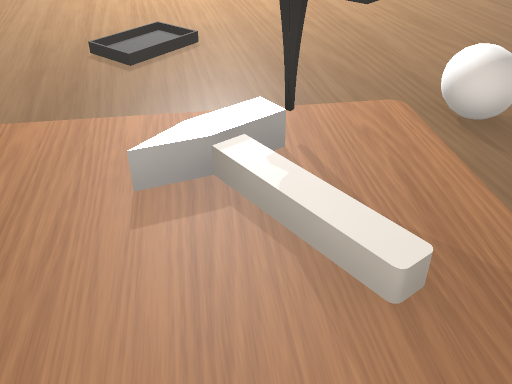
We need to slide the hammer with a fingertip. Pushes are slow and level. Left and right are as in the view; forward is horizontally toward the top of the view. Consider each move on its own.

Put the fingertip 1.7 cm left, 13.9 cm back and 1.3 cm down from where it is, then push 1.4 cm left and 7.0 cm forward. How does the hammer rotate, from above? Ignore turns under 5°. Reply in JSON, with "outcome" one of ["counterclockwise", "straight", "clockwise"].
{"outcome": "counterclockwise"}

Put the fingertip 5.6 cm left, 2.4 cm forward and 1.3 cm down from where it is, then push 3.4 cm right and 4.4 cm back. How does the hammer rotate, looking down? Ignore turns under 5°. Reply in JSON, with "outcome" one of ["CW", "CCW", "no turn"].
{"outcome": "CW"}

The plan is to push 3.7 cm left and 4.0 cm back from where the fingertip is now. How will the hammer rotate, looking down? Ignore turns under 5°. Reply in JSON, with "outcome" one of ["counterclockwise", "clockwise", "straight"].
{"outcome": "straight"}

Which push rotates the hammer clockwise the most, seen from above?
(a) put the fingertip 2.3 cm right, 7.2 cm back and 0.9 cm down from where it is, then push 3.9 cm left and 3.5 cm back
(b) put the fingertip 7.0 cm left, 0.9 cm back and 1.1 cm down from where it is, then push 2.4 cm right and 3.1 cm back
(a)

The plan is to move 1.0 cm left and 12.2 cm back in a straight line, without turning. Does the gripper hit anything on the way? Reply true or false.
true

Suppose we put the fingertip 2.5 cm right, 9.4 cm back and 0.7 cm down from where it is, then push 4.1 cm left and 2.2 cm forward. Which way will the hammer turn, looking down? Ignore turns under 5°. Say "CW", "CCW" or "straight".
CW

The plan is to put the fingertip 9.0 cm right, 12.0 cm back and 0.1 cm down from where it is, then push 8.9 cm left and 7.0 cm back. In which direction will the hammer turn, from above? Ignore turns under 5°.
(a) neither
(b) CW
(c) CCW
b

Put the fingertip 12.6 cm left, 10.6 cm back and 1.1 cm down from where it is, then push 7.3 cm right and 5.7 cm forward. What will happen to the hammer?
It slides, and turns clockwise by about 15° (seen from above).

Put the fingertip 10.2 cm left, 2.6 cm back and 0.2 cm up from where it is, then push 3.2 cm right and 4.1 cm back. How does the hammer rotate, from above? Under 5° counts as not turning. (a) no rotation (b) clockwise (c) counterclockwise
c

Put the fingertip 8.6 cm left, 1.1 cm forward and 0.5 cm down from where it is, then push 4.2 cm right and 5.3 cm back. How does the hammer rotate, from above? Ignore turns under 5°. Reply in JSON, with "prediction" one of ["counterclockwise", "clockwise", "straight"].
{"prediction": "straight"}

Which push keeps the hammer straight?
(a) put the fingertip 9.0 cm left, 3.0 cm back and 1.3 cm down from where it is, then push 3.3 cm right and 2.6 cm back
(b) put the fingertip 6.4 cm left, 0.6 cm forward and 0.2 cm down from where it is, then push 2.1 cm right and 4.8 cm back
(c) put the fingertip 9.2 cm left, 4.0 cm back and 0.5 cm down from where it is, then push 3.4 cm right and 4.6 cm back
(b)

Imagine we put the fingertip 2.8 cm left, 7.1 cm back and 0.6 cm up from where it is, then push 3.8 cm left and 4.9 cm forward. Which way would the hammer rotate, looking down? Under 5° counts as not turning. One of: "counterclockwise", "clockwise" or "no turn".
clockwise
